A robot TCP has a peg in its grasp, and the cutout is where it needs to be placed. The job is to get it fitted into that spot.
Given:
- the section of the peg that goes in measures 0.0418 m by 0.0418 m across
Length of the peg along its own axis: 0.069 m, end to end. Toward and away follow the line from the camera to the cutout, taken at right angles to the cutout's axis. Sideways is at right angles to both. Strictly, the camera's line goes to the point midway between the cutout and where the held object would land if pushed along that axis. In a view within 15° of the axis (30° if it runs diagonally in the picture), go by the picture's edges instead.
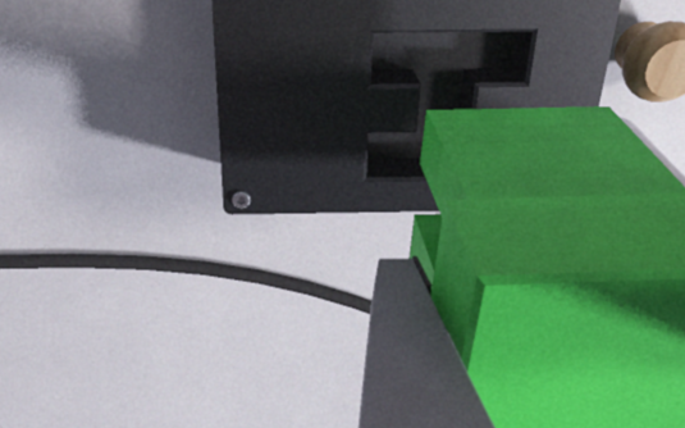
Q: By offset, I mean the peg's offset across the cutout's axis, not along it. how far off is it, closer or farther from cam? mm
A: farther, 10.4 mm

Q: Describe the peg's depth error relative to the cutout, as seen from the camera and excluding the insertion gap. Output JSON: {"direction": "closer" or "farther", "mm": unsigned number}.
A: {"direction": "farther", "mm": 10.4}

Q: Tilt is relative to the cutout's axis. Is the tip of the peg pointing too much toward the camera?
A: Yes

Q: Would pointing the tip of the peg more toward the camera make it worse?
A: Yes

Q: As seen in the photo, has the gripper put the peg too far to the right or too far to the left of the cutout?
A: It has put it too far to the right.
